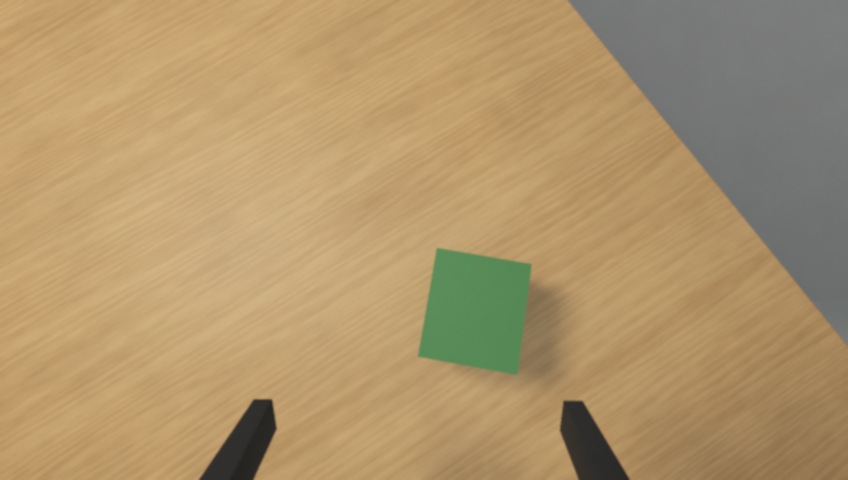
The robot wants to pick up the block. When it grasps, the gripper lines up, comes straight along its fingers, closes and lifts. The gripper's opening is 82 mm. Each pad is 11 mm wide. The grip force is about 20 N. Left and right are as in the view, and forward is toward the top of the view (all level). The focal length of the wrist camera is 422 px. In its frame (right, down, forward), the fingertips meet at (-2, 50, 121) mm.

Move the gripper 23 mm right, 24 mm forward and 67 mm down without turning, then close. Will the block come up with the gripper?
Yes

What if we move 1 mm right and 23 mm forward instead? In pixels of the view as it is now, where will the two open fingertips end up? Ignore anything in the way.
(283, 333) and (560, 334)

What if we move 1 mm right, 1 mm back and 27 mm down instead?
(306, 399) and (540, 400)
